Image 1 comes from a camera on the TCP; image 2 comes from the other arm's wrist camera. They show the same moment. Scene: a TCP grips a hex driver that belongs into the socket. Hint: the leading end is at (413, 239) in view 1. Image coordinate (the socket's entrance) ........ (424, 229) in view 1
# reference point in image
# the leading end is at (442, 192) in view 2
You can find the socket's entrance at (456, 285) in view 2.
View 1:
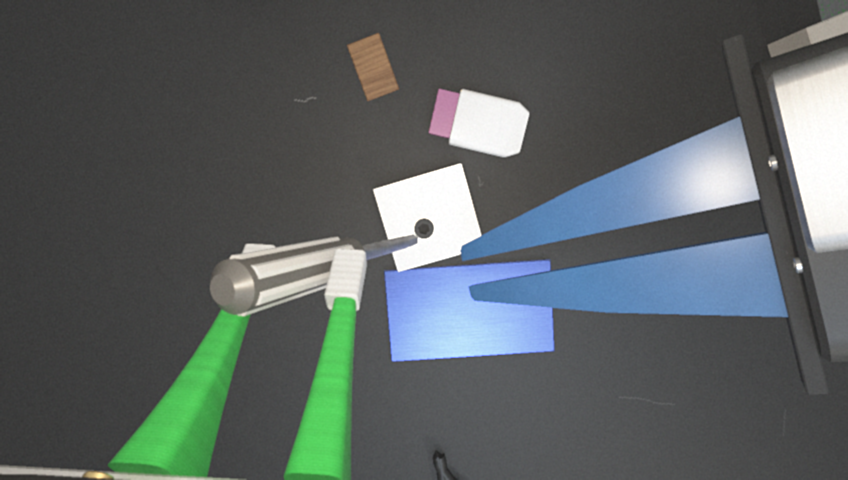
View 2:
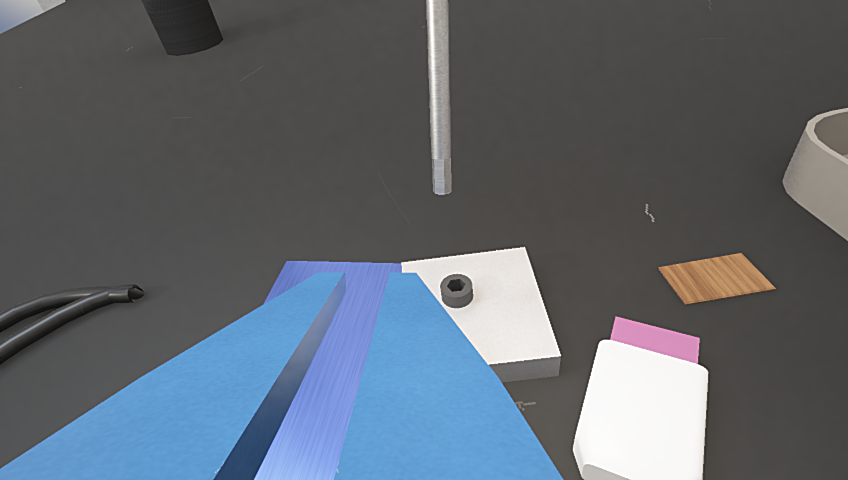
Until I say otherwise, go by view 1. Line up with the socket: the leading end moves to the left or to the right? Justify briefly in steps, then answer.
Leading end at (413, 239), socket at (424, 229)
Gap along the axis ≈ 33.9 mm
Pushed straight in, it lands at (416, 233)
Its miss has a component of 7.5 px to the left
Scale that way ≈ 1.95 px/mm
Offset = 7.5 / 1.95 = 3.8 mm
Answer: right

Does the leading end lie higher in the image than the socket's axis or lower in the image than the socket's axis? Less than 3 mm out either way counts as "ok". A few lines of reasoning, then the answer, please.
Leading end at (413, 239), socket at (424, 229)
Gap along the axis ≈ 33.9 mm
Pushed straight in, it lands at (416, 233)
Its miss has a component of 4.1 px toward the bottom of the picture
Scale that way ≈ 1.94 px/mm
Offset = 4.1 / 1.94 = 2.1 mm
Answer: ok

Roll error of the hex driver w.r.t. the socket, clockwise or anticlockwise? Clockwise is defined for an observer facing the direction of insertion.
clockwise

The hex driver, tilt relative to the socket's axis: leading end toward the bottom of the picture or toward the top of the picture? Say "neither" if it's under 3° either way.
neither

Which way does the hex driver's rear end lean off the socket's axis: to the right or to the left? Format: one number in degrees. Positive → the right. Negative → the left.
-21

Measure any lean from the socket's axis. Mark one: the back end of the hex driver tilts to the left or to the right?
left

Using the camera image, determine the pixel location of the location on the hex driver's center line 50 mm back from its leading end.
(356, 254)

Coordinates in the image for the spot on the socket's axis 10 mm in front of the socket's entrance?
(423, 230)

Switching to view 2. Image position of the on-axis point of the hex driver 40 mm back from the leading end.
(438, 40)

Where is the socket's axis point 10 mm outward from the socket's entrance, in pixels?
(453, 263)

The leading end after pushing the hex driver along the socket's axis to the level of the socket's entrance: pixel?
(451, 276)
